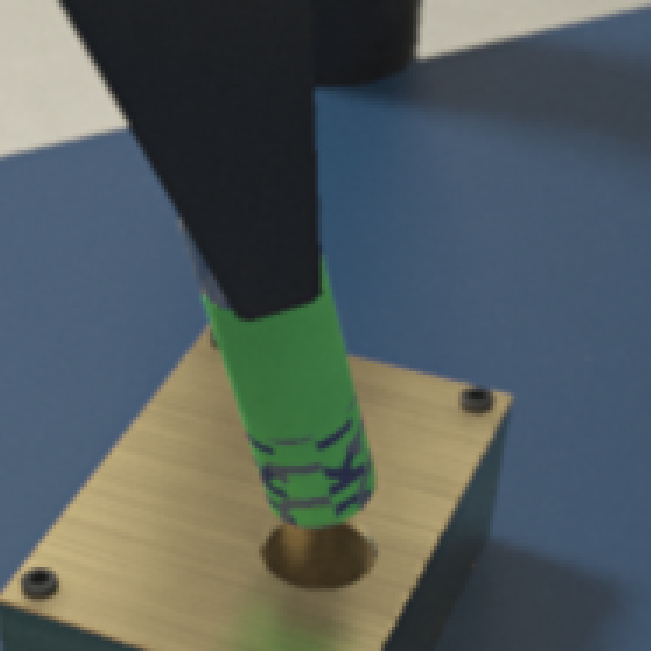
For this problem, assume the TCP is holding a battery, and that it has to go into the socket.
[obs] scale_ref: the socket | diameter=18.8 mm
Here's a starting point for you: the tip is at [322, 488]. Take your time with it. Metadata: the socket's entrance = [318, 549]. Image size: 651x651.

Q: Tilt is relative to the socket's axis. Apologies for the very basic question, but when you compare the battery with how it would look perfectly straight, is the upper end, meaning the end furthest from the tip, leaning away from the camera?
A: No
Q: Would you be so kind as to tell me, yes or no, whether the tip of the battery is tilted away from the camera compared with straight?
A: Yes
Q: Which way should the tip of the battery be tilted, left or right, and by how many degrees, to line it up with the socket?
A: Left, 14 degrees
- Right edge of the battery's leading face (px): [377, 483]
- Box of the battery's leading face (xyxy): [268, 449, 377, 529]
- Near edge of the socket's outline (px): [315, 587]
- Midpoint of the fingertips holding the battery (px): [270, 270]
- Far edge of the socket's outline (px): [320, 514]
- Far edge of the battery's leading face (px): [323, 449]
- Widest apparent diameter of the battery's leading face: 111 px
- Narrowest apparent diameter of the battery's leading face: 78 px
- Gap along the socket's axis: 13.8 mm
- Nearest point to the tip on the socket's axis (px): [322, 488]
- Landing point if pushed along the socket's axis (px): [317, 550]
